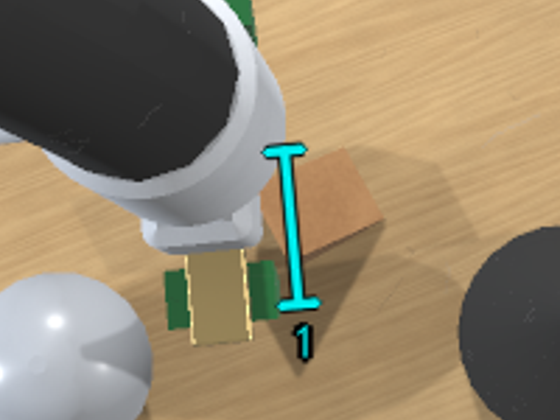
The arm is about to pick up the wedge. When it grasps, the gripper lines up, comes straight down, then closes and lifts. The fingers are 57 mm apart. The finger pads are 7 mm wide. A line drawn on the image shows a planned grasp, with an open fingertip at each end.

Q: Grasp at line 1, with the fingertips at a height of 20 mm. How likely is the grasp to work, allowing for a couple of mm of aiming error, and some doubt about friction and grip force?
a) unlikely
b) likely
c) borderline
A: b
